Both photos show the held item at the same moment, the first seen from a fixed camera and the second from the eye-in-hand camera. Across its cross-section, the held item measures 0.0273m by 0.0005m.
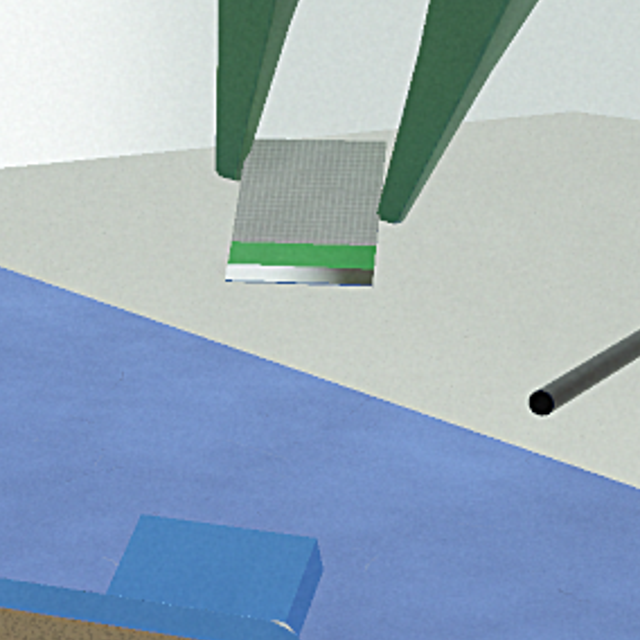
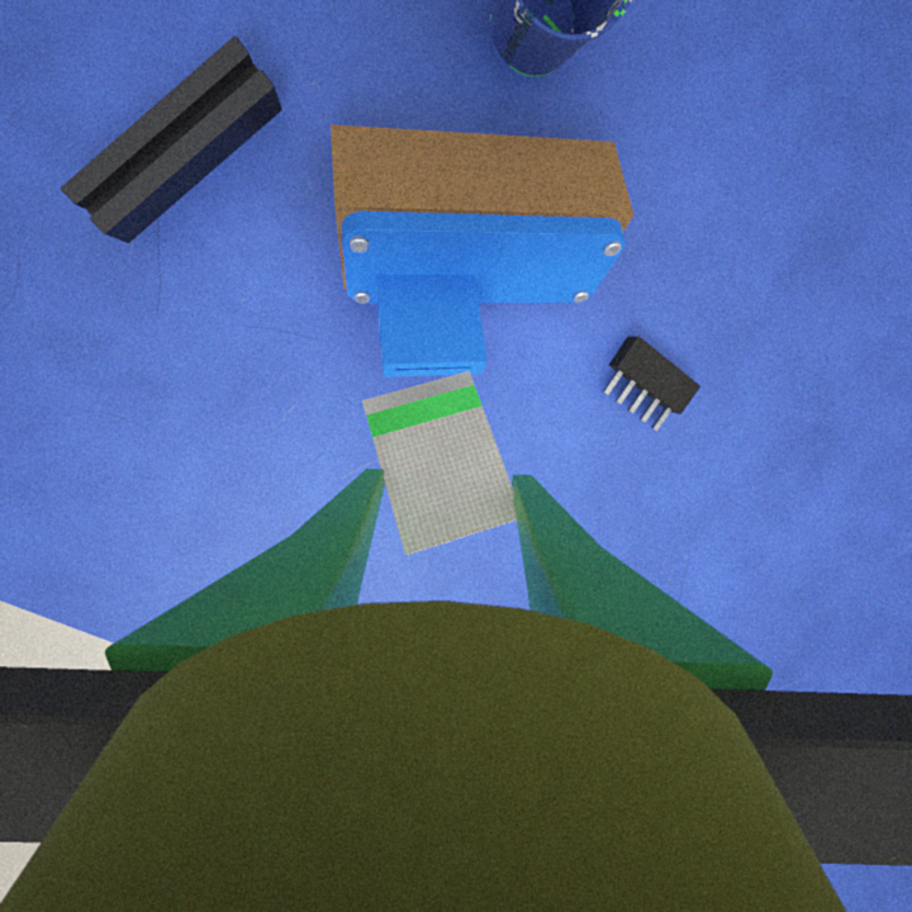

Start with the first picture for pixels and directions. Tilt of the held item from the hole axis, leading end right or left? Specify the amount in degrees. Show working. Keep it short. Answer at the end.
Leading end at (298, 283)
30 mm back along its center line: (312, 170)
If it were straight, that would be at (342, 178)
The difference has a component of 30.6 px left
At about 5.15 px/mm, that's 30.6 / 5.15 = 5.9 mm
Its back end leans asin(5.9 / 30) = 11° that way, so its leading end points right
Final answer: Right, 11 deg
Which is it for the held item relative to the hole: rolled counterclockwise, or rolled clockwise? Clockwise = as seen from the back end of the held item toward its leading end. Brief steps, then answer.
Across its leading end, its midline runs from (228, 280) to (369, 285)
Matched to the hole, that would run from (229, 287) to (368, 279)
So it's rolled about 8° counterclockwise
Final answer: Counterclockwise
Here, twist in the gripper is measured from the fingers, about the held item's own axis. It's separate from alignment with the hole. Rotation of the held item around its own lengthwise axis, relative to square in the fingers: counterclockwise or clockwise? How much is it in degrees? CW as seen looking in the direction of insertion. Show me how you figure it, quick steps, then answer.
Across its leading end, its midline runs from (228, 280) to (369, 285)
Square in the fingers, that would run from (228, 281) to (369, 285)
So it's rolled about 1° counterclockwise
Final answer: Counterclockwise, 1 deg
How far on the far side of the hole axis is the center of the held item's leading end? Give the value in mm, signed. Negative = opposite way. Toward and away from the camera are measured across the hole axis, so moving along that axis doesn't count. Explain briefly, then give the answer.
The first picture: leading end at (298, 283), hole at (231, 541)
The second picture: leading end at (416, 386), hole at (434, 369)
Let g be the gap along the axis, d the offset away from the first picture's camera, and s the offset to the right in the first picture
s ≈ -7.1 mm
In the first picture it looks 49.2 mm out along the axis: 0.81 g - 0.58 d - 0.01 s = 49.2
In the second picture it looks 3.6 mm out along the axis: 0.89 g + 0.44 d + 0.12 s = 3.6
Solving: g = 27.7 mm, d = -46.0 mm
Final answer: -46.0
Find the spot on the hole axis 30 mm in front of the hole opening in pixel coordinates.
(276, 431)
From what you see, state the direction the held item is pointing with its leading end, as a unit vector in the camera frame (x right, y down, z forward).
[-0.18, 0.79, -0.58]
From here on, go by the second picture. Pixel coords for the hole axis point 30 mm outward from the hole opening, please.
(443, 449)
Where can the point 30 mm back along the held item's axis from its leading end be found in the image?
(453, 499)
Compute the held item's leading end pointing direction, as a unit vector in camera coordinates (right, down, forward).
[-0.30, -0.90, 0.31]
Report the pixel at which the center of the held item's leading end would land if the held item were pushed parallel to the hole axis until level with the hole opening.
(407, 289)
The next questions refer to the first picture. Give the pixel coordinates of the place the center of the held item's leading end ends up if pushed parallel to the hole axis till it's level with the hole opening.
(253, 388)
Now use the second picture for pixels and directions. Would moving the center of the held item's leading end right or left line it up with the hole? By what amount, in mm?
Right, 5.8 mm
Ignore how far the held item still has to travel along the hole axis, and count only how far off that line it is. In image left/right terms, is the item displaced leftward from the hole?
Yes
